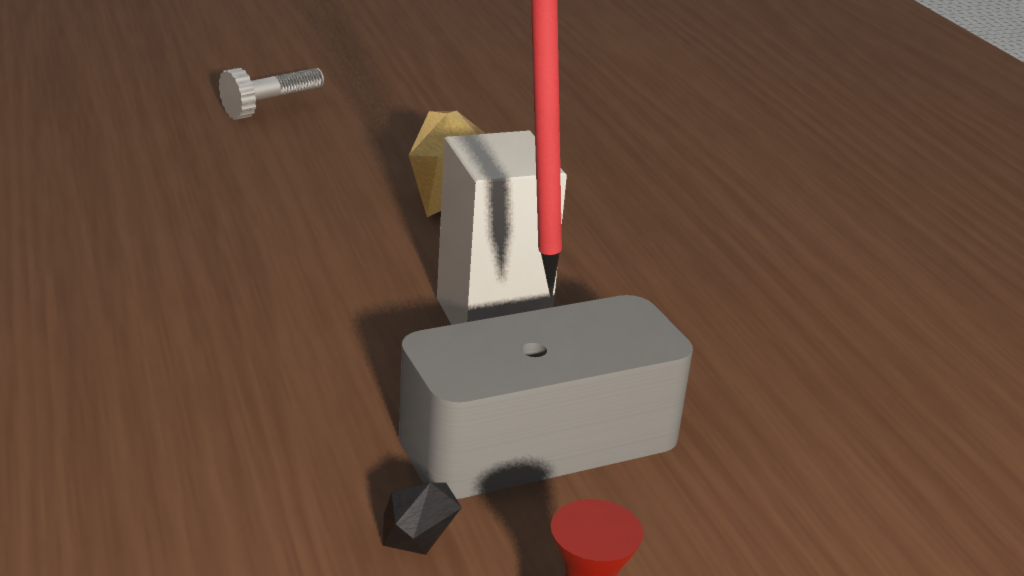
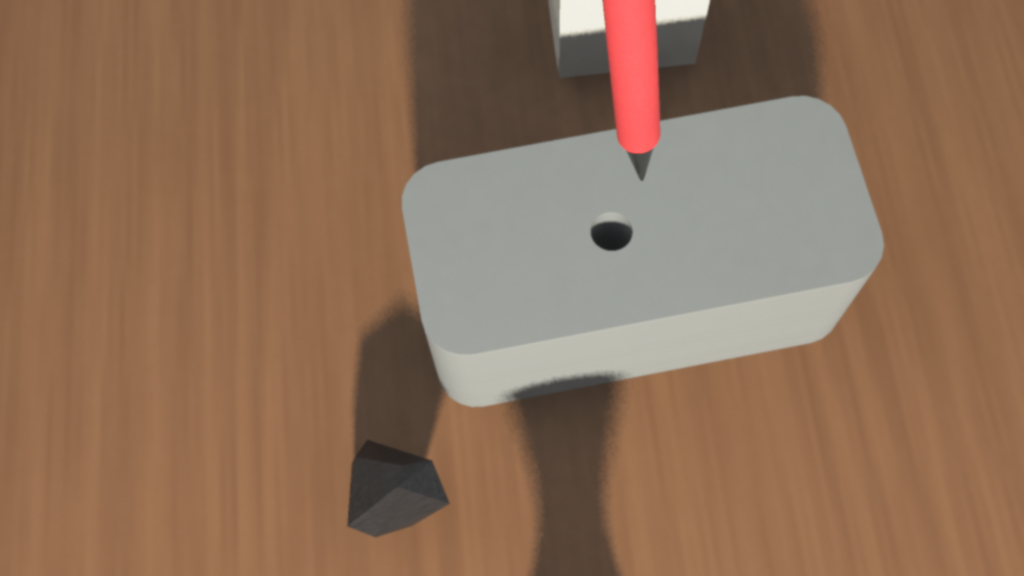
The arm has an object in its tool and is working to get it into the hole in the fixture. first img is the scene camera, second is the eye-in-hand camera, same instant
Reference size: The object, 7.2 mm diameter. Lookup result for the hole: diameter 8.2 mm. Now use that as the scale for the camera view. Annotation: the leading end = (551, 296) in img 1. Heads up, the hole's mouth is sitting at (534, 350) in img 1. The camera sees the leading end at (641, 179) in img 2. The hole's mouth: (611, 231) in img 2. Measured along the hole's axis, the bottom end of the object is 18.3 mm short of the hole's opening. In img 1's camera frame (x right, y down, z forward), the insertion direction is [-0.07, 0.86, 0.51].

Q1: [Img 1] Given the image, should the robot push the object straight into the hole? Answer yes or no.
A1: No. Tilt the object's top 6 deg right, pivoting on its leading end. Move the object 0.0037 m left and 0.0033 m closer to the camera. Then push it straight in.
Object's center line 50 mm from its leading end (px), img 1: (547, 150)
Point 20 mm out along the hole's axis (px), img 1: (539, 295)
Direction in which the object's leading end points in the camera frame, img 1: [0.04, 0.85, 0.53]
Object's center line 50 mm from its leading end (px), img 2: (630, 20)
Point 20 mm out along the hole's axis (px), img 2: (617, 185)
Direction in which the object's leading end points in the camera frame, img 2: [0.13, 0.36, 0.92]
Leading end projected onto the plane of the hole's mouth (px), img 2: (634, 221)
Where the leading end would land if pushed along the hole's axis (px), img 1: (546, 345)
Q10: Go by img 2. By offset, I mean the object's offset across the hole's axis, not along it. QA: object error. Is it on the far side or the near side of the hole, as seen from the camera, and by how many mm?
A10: Far side, 2.8 mm
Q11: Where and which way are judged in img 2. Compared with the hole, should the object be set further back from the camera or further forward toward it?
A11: Further forward
